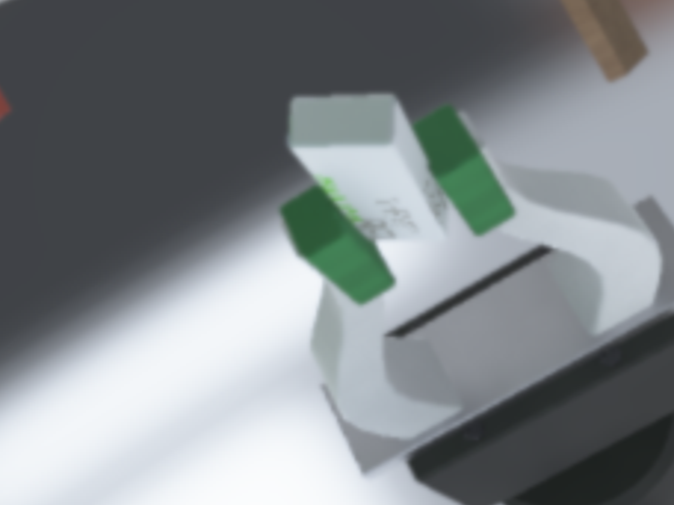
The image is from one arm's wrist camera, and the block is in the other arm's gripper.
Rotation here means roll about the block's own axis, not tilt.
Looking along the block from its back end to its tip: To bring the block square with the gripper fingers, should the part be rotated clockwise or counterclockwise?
clockwise
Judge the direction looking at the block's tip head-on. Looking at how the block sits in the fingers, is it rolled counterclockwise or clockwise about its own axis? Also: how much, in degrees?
31° clockwise
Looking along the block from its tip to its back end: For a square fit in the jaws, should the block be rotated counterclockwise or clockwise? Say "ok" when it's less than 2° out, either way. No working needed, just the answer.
counterclockwise
